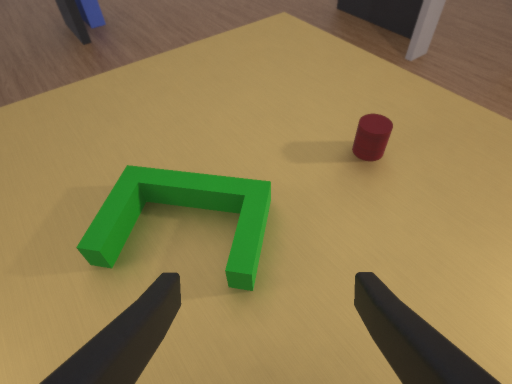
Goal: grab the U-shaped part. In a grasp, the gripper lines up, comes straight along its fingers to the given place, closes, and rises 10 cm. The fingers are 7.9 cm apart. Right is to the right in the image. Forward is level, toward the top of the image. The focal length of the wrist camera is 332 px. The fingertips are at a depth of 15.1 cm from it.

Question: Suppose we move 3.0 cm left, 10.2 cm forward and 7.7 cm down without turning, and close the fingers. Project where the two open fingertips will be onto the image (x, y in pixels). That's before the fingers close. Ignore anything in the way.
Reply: [180, 215] and [275, 214]

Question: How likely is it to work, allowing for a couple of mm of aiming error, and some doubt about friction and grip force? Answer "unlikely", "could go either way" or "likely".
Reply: likely

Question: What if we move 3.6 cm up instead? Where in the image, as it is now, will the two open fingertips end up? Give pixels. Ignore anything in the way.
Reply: [161, 249] and [373, 248]

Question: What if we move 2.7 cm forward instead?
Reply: [188, 240] and [344, 239]
